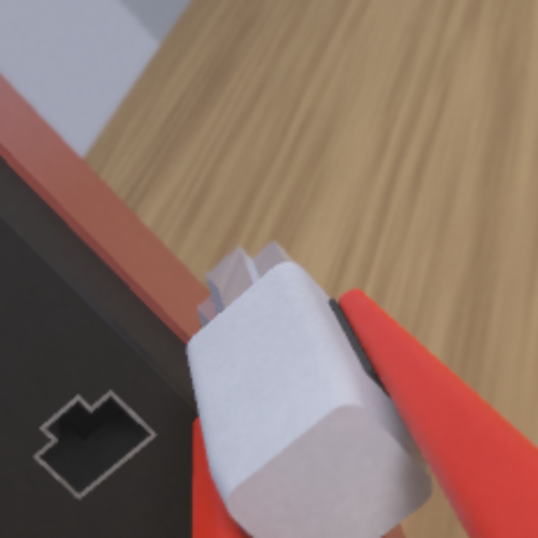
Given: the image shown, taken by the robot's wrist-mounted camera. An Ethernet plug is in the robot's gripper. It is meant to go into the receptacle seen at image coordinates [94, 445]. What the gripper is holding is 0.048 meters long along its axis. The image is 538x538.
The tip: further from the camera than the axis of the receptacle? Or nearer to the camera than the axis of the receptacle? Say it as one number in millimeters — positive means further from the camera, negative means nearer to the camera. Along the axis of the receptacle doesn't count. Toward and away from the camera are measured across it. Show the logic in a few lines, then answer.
Tip at (253, 292), receptacle at (94, 445)
Gap along the axis ≈ 0.4 mm
Pushed straight in, it lands at (253, 291)
Its miss has a component of 142.5 px nearer to the camera
Scale that way ≈ 7.78 px/mm
Offset = 142.5 / 7.78 = 18.3 mm
Final answer: -18.3

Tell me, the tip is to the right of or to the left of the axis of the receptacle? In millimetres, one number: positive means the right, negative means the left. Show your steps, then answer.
Tip at (253, 292), receptacle at (94, 445)
Gap along the axis ≈ 0.4 mm
Pushed straight in, it lands at (253, 291)
Its miss has a component of 168.5 px to the right
Scale that way ≈ 8.47 px/mm
Offset = 168.5 / 8.47 = 19.9 mm
Final answer: 19.9

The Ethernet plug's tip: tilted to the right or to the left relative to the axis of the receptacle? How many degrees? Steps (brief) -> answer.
Tip at (253, 292)
30 mm back along its center line: (294, 402)
If it were straight, that would be at (282, 400)
The difference has a component of 12.0 px to the right
At about 11.0 px/mm, that's 12.0 / 11.0 = 1.1 mm
Its rear end leans asin(1.1 / 30) = 2° that way, so its tip points to the left
Final answer: 2° left

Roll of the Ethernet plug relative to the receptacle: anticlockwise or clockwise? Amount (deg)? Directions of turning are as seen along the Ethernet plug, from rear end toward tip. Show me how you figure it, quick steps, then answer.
Across its tip, its midline runs from (215, 325) to (292, 259)
Matched to the receptacle, that would run from (215, 325) to (292, 259)
So it's rolled about 0°
Final answer: 0°

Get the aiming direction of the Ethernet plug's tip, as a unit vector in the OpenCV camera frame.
[0.00, -0.42, 0.91]

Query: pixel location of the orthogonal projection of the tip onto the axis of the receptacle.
(94, 447)

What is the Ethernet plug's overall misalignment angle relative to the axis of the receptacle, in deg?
2

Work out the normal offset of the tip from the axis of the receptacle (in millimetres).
27.0
